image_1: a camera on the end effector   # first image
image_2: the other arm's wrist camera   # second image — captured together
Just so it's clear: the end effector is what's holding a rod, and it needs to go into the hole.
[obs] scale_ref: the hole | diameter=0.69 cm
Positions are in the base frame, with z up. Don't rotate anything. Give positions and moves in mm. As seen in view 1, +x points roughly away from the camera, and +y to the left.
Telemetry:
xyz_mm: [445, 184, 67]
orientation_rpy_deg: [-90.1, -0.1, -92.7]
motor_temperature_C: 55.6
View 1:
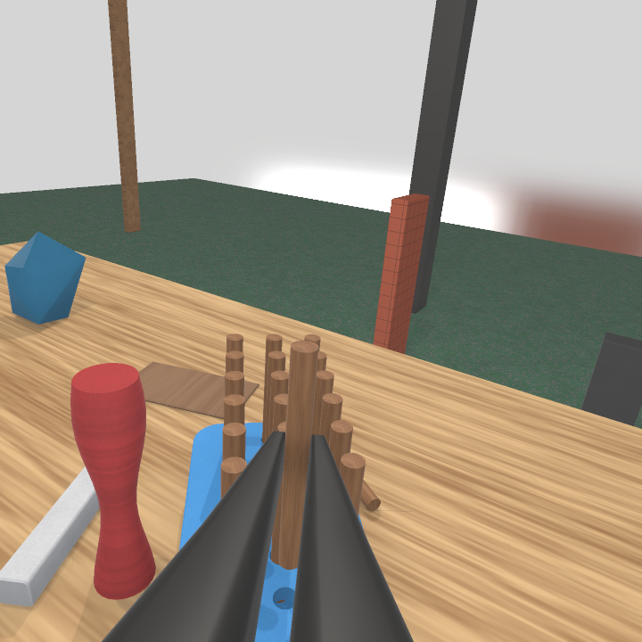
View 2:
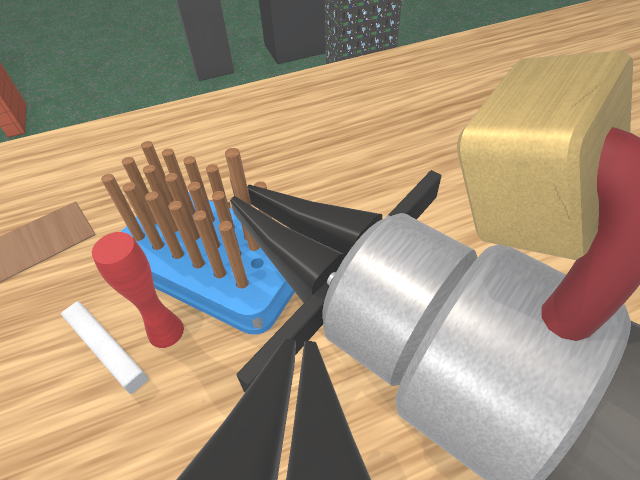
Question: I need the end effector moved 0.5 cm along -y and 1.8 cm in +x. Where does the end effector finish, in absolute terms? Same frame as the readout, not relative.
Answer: [463, 179, 67]
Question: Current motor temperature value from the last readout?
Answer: 55.6 C
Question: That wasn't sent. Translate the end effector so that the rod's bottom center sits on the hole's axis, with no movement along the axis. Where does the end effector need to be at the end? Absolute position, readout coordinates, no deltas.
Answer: [446, 184, 67]
